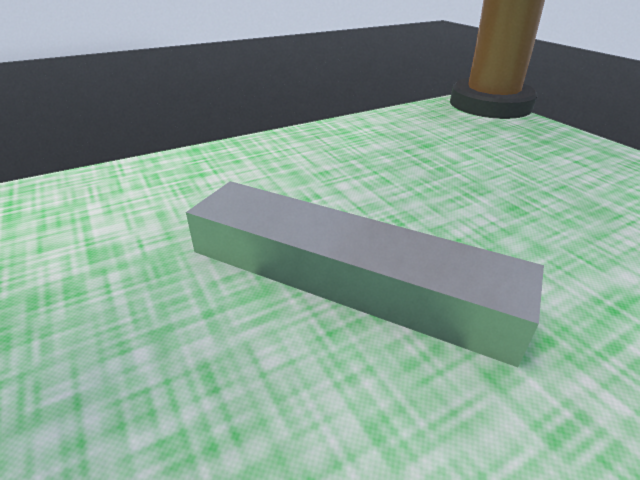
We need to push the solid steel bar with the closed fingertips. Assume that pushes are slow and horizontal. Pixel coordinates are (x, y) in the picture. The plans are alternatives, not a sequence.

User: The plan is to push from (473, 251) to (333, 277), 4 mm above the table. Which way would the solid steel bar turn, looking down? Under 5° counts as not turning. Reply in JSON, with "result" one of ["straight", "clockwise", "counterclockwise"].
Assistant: {"result": "clockwise"}

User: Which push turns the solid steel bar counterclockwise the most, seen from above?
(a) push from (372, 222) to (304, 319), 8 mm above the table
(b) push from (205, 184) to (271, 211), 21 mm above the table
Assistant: (a)

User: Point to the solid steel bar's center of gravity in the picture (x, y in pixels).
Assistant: (348, 257)

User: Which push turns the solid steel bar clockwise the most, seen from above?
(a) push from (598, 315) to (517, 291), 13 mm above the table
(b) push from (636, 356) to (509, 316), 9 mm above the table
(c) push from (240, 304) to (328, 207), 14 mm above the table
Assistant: (c)

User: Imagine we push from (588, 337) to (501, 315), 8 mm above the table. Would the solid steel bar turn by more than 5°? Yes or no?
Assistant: No
